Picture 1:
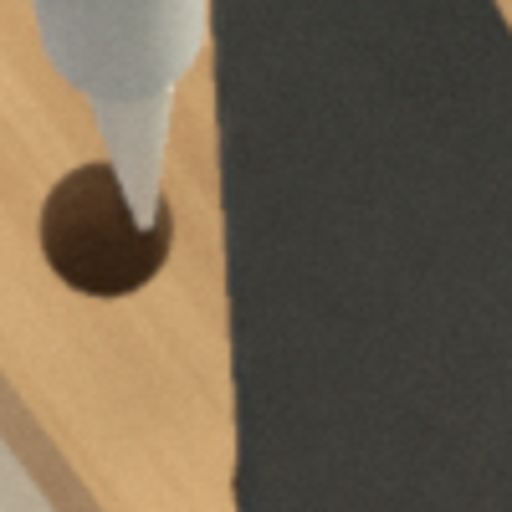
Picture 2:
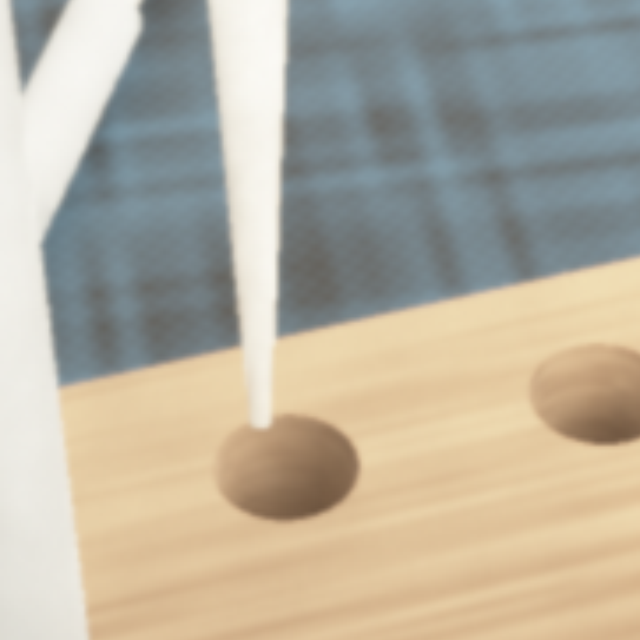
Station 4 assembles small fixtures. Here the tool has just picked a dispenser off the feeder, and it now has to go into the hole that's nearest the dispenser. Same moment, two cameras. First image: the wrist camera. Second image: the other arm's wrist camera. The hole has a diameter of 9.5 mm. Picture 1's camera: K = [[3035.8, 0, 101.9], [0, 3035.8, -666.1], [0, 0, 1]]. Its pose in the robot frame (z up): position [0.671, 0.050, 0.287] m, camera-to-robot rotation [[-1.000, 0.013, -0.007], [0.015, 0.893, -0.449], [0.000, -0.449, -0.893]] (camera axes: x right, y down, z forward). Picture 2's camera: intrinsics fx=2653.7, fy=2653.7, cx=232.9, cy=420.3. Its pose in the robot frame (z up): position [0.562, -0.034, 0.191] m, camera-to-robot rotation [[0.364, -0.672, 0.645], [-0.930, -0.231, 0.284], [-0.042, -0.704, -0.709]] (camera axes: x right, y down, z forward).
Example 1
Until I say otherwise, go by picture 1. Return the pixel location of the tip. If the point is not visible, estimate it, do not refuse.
[144, 218]

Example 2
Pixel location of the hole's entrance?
[106, 228]

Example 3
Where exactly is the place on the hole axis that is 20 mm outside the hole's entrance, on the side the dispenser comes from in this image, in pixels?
[106, 170]

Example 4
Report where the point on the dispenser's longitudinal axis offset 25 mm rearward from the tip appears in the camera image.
[135, 141]

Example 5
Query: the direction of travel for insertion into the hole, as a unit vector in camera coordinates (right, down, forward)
[0.00, 0.45, 0.89]

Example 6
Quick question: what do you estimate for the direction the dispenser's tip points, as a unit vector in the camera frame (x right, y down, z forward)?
[0.03, 0.45, 0.89]

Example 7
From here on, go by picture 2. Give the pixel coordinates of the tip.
[260, 421]

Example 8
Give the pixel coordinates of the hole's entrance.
[286, 466]

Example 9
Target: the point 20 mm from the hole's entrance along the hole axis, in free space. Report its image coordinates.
[276, 230]

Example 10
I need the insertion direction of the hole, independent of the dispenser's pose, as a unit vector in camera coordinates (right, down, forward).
[0.04, 0.70, 0.71]

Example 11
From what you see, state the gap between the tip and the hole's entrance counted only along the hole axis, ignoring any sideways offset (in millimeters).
6.4

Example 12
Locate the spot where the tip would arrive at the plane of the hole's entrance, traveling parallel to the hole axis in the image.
[263, 492]

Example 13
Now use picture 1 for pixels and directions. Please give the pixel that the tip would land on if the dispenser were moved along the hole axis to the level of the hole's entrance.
[143, 236]

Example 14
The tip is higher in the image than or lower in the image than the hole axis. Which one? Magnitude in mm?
0.5 mm lower

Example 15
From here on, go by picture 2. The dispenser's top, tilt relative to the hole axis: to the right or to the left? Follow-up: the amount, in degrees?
1 deg right
